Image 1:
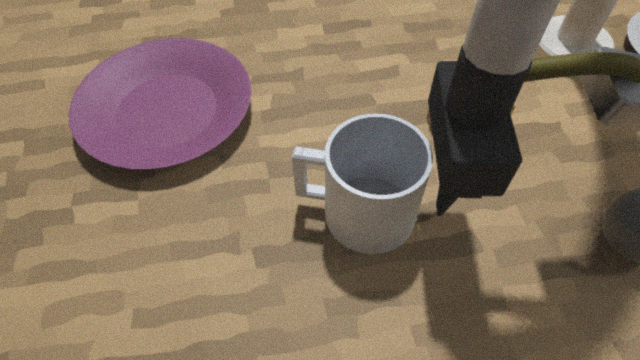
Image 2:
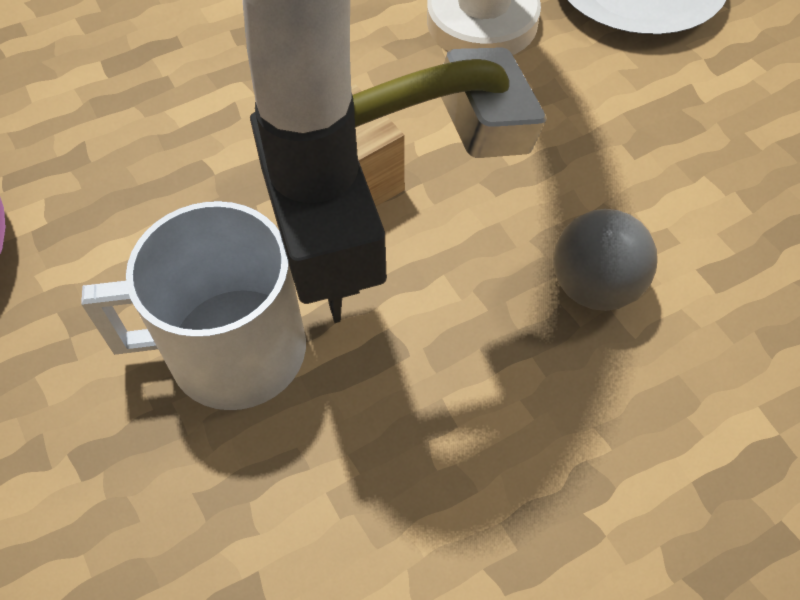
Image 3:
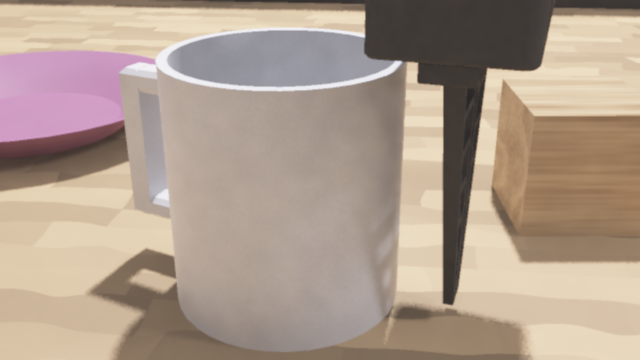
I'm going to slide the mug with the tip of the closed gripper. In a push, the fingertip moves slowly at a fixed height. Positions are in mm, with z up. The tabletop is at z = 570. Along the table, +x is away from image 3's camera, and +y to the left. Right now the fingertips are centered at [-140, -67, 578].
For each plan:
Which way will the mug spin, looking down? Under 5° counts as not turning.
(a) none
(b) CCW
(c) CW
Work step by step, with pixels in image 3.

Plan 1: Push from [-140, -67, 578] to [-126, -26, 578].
Center of mass: [272, 192]
Path: [450, 295] to [338, 275]
Looking along the push, its line passes 1 mm left of the center of mass.
That leaves almost no lever to turn it.
Answer: a
